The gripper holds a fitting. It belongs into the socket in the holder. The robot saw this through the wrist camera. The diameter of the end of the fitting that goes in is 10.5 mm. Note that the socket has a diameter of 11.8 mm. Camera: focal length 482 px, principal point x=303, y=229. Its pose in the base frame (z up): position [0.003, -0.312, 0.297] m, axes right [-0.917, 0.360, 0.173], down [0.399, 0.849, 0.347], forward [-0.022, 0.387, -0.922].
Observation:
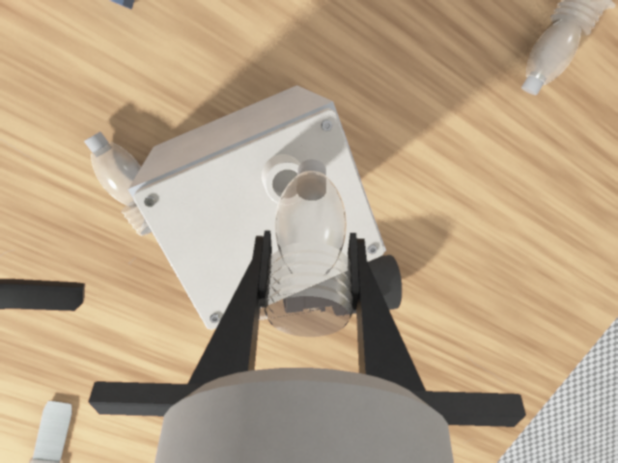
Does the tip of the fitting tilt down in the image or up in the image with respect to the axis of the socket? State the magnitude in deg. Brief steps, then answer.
Tip at x=311, y=169
50 mm back along its center line: x=309, y=285
If it were straight, that would be at x=347, y=212
The difference has a component of 80.2 px down in the image
At about 3.24 px/mm, that's 80.2 / 3.24 = 24.8 mm
Its back end leans asin(24.8 / 50) = 30° that way, so its tip points up in the image
=> Up, 30°
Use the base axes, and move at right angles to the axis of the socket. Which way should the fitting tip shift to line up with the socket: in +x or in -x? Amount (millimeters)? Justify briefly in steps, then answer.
Move right ≈ -7.1 mm, along [-0.93, 0.37, 0.00]
Move down in the image ≈ 8.8 mm, along [0.37, 0.93, 0.00]
x: -7.1 × -0.93 + 8.8 × 0.37 = 9.9 mm
=> +x, 9.9 mm
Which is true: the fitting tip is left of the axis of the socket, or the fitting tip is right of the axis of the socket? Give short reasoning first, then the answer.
Tip at x=311, y=169, socket at x=287, y=183
Gap along the axis ≈ 14.2 mm
Pushed straight in, it lands at x=305, y=161
Its miss has a component of 17.9 px right
Scale that way ≈ 2.51 px/mm
Offset = 17.9 / 2.51 = 7.1 mm
=> Right
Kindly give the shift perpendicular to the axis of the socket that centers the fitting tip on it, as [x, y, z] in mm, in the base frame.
[9.8, 5.6, 0.0]
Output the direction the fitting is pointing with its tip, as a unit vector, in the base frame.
[-0.35, -0.40, -0.85]
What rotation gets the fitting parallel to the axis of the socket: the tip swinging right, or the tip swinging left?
Left
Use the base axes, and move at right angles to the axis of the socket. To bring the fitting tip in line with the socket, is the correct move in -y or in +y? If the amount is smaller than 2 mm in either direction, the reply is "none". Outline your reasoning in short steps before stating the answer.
Move right ≈ -7.1 mm, along [-0.93, 0.37, 0.00]
Move down in the image ≈ 8.8 mm, along [0.37, 0.93, 0.00]
y: -7.1 × 0.37 + 8.8 × 0.93 = 5.6 mm
=> +y
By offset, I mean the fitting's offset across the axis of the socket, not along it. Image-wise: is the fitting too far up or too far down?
Too far up
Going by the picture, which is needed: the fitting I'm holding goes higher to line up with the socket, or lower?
lower
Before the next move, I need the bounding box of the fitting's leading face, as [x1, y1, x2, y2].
[298, 159, 325, 179]
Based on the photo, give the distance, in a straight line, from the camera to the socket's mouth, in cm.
19.1 cm
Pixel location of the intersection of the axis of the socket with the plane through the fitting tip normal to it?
x=292, y=193
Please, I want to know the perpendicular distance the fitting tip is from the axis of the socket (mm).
11.3 mm
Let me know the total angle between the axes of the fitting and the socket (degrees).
32°
